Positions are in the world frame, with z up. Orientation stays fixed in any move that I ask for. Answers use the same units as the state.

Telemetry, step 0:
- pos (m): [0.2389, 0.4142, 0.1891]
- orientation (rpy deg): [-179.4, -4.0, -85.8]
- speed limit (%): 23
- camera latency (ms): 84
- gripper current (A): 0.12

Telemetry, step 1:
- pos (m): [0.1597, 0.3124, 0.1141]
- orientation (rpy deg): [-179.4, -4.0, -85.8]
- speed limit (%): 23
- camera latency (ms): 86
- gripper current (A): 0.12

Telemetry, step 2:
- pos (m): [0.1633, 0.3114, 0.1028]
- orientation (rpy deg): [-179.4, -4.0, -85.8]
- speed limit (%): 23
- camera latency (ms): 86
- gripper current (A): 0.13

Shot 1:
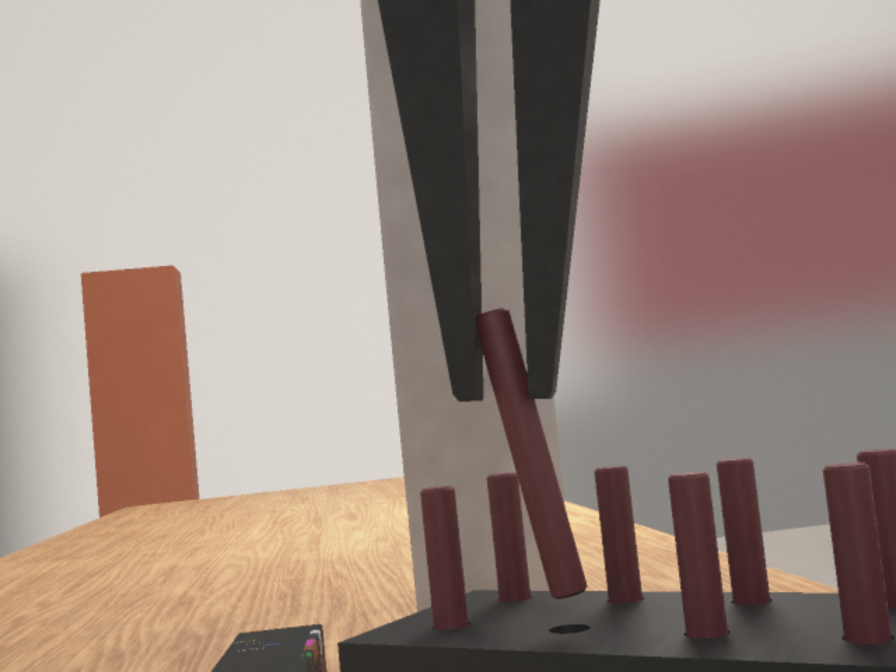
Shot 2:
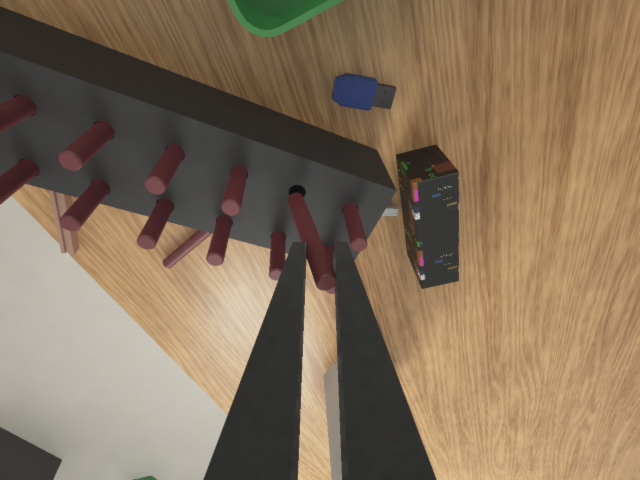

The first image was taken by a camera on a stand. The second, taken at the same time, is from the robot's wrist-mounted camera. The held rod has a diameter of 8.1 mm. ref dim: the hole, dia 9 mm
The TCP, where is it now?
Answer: [0.1633, 0.3114, 0.1028]

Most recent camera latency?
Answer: 86 ms
